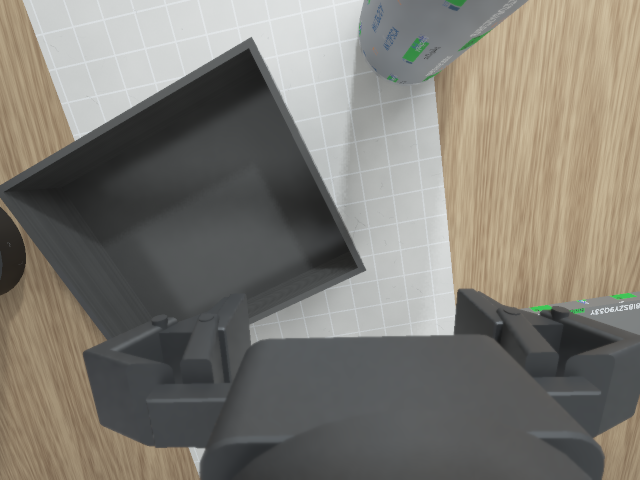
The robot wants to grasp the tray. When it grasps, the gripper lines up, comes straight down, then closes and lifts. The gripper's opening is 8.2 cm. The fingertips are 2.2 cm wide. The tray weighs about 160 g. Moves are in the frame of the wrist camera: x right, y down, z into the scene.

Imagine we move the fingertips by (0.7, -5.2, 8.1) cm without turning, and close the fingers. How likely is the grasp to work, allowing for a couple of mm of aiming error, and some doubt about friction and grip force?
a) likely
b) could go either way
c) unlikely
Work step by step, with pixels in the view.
Open fingertips: (288, 211) and (410, 207)
Their height above the table: 2.0 cm
Way in: clear.
The fingers overlap it by 2.4 cm from their tips.
Width at the pads: 1.4 cm
Once gripped, the pads press on it head-on.
Weight: about 160 g
Center of mass: (204, 222), 9.2 cm horizontally from the middle of where it's gripped
The pads can hold that.
Answer: a

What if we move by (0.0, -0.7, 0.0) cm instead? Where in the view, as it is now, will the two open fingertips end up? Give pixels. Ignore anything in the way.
(249, 303) and (454, 299)

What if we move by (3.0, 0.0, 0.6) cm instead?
(324, 317) and (520, 313)

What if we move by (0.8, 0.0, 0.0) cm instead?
(268, 321) and (473, 317)

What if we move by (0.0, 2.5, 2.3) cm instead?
(260, 359) and (432, 356)
